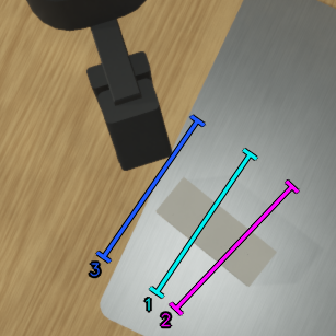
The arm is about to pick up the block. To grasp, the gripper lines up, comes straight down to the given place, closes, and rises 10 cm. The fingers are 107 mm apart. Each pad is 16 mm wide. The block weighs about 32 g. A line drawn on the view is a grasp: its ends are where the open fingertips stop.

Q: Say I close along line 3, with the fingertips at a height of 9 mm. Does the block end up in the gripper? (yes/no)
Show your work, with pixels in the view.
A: Open fingertips: (103, 257) and (197, 120)
Way in: clear.
Between the pads: nothing. They close 3 mm to the side of it.
Answer: no
